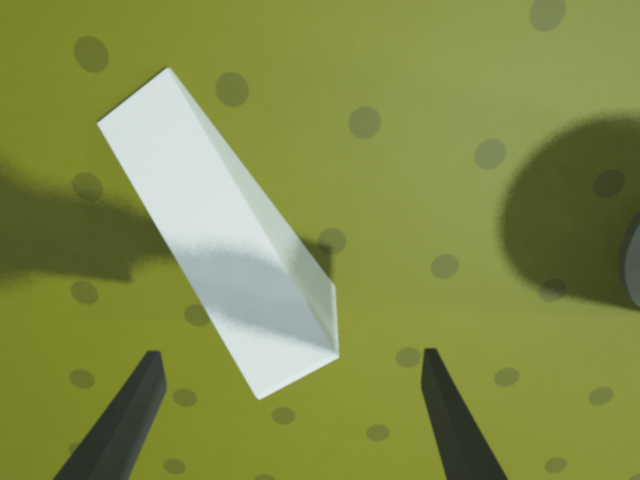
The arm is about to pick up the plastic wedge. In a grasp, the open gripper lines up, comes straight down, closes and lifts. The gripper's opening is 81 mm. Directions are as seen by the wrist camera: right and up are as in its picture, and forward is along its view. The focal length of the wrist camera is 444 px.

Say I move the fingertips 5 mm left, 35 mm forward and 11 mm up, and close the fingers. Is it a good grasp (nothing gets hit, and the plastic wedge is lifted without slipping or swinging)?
Yes
